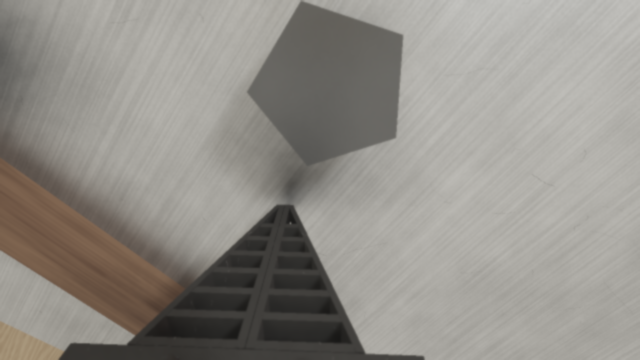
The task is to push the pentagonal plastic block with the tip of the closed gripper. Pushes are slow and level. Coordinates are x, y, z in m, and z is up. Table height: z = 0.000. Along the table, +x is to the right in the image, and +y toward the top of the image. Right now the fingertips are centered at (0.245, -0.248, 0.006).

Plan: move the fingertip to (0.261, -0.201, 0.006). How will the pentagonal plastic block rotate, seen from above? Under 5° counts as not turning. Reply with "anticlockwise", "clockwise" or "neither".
neither
